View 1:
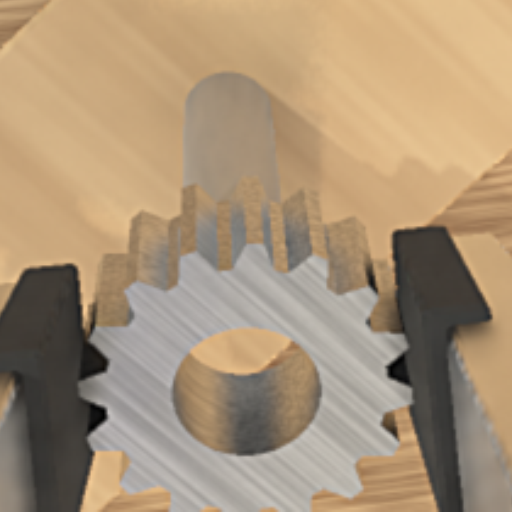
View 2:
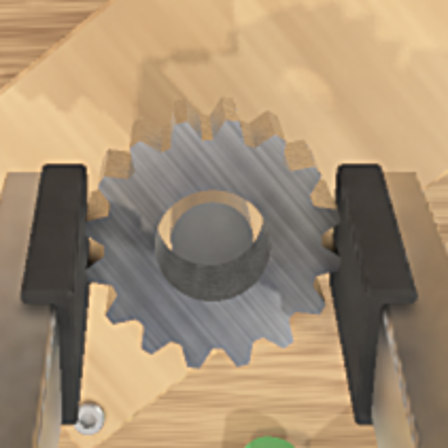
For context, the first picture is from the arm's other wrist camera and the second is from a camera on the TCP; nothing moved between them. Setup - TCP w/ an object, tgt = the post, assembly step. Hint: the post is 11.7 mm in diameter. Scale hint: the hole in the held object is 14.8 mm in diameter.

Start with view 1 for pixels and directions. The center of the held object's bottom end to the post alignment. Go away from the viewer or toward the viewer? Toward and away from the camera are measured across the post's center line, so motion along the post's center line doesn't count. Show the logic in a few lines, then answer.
View 1: leading end at (243, 314), post at (235, 280)
View 2: leading end at (209, 213), post at (212, 242)
Let g be the gap along the axis, d the offset away from view 1's camera, and s the offset to the right in view 1
s ≈ 0.7 mm
In view 1 it looks 3.6 mm out along the axis: 0.55 g + 0.84 d = 3.6
In view 2 it looks -3.9 mm out along the axis: 0.33 g - 0.93 d - 0.15 s = -3.9
Solving: g = 0.2 mm, d = 4.2 mm
=> toward

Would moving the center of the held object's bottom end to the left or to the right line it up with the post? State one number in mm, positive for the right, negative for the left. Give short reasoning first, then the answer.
Leading end at (243, 314), post at (235, 280)
Gap along the axis ≈ 0.3 mm
Pushed straight on, it lands at (242, 313)
Its miss has a component of 6.3 px to the right
Scale that way ≈ 9.33 px/mm
Offset = 6.3 / 9.33 = 0.7 mm
=> -0.7

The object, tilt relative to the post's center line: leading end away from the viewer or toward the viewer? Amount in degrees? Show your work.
Leading end at (243, 314)
10 mm back along its center line: (245, 373)
If it were straight, that would be at (246, 373)
The difference has a component of 0.5 px toward the viewer
At about 8.46 px/mm, that's 0.5 / 8.46 = 0.1 mm
Its back end leans asin(0.1 / 10) = 1° that way, so its leading end points away from the viewer
=> 1° away
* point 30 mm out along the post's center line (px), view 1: (243, 477)
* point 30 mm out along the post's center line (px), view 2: (220, 329)
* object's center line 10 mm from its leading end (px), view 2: (211, 238)
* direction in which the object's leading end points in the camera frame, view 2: [0.00, -0.14, 0.99]
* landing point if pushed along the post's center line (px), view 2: (209, 213)

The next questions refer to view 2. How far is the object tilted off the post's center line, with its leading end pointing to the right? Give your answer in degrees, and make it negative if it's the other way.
0
